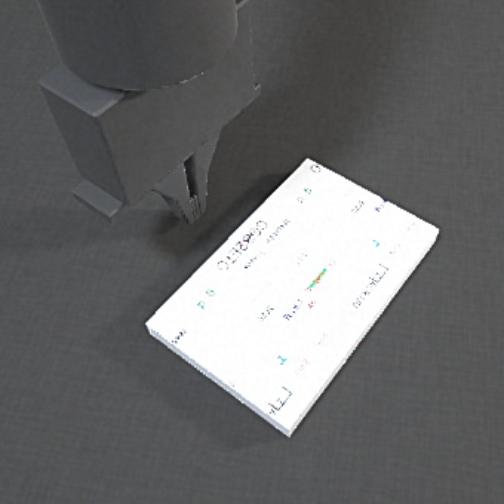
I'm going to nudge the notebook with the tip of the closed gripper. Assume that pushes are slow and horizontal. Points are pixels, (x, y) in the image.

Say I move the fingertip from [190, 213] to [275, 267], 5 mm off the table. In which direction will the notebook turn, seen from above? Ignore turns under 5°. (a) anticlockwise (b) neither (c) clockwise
b
